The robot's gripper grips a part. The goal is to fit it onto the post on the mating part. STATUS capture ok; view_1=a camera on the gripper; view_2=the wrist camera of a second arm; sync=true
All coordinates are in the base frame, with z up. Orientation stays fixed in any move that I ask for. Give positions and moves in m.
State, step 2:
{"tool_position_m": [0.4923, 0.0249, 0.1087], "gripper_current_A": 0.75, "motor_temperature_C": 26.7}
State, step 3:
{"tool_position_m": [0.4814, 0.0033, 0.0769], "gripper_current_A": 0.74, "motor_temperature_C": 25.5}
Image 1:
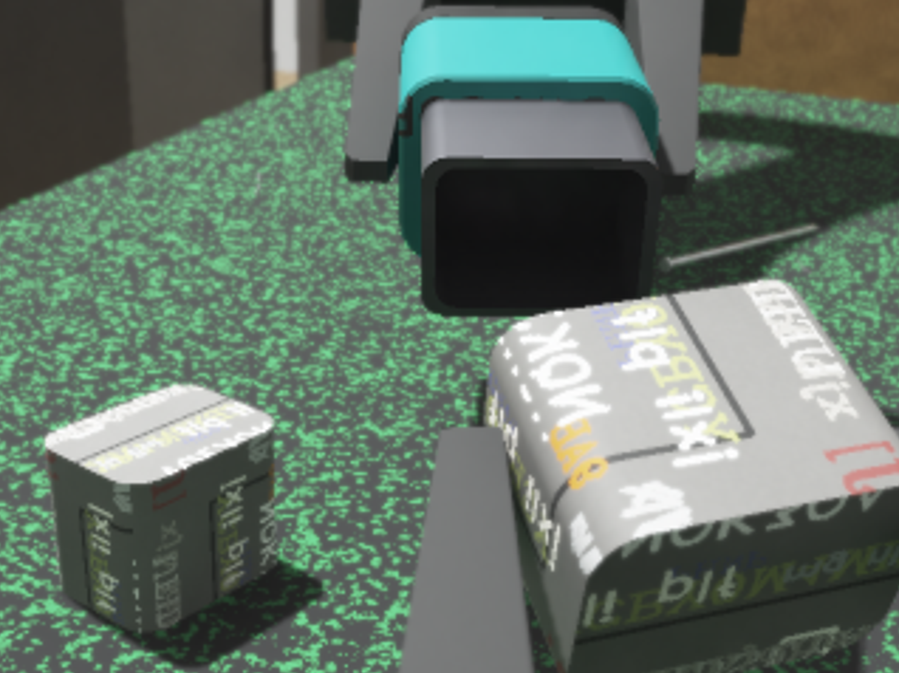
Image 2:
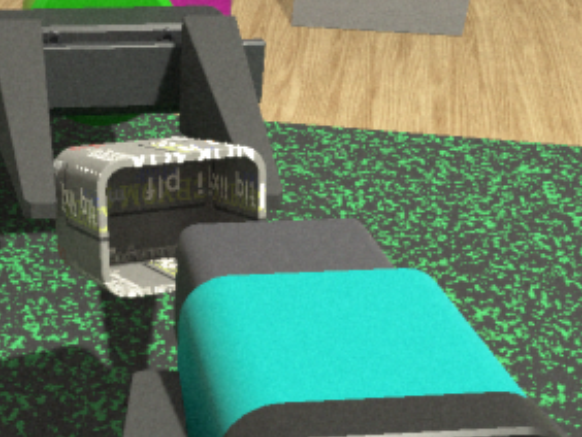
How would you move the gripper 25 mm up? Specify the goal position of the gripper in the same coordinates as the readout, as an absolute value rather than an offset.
[0.4814, 0.0033, 0.1019]
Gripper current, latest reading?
0.74 A
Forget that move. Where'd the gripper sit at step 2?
[0.4923, 0.0249, 0.1087]
